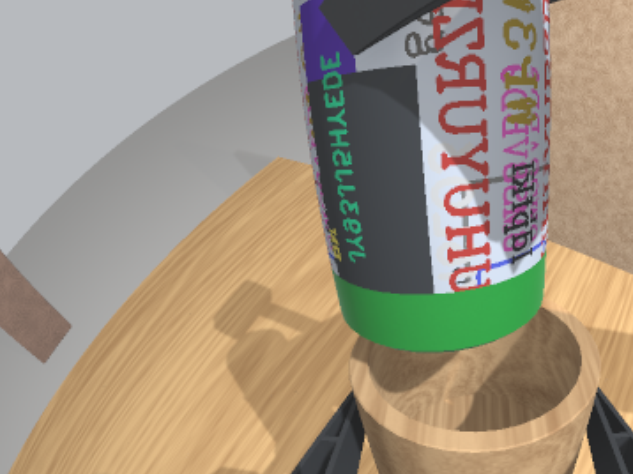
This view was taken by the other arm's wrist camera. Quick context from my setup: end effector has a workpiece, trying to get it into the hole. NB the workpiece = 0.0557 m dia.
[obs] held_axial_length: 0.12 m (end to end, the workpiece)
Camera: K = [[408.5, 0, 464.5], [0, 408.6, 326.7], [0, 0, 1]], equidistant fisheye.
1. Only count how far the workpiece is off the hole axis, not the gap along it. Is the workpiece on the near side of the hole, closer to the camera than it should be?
No

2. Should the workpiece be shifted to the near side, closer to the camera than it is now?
Yes

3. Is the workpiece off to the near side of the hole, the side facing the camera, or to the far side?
far

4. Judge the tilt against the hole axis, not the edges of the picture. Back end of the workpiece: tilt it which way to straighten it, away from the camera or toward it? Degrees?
Toward the camera, 2°

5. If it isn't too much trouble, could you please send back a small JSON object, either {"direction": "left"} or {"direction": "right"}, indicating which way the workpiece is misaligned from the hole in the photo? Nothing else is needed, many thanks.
{"direction": "left"}

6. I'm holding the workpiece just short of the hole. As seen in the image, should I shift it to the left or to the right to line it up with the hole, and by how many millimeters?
To the right, 8.3 mm

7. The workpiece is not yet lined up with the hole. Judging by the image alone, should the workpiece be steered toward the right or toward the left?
Toward the right
